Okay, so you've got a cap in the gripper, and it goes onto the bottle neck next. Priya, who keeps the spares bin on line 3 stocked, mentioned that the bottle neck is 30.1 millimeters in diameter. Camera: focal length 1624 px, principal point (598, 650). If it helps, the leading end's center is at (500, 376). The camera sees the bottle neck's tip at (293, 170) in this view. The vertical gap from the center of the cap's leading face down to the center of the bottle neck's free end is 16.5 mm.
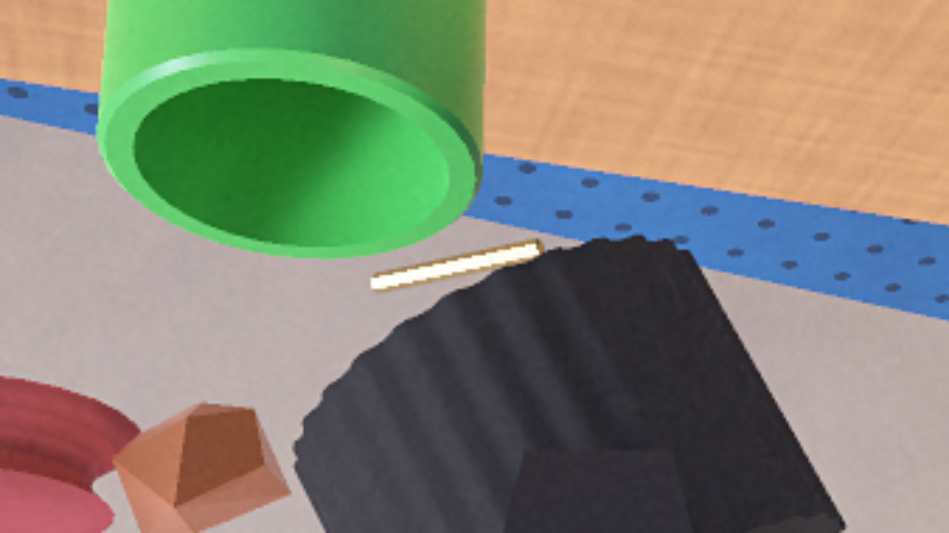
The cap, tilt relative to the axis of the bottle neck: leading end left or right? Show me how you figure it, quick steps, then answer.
Leading end at (500, 376)
10 mm back along its center line: (557, 484)
If it were straight, that would be at (498, 496)
The difference has a component of 58.3 px right
At about 12.9 px/mm, that's 58.3 / 12.9 = 4.5 mm
Its rear end leans asin(4.5 / 10) = 27° that way, so its leading end points left
Answer: Left
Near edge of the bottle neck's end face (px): (284, 62)
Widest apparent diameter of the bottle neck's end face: 371 px
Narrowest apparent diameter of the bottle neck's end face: 193 px
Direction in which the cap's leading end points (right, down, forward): [-0.45, -0.87, 0.20]
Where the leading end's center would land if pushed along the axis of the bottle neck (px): (503, 189)
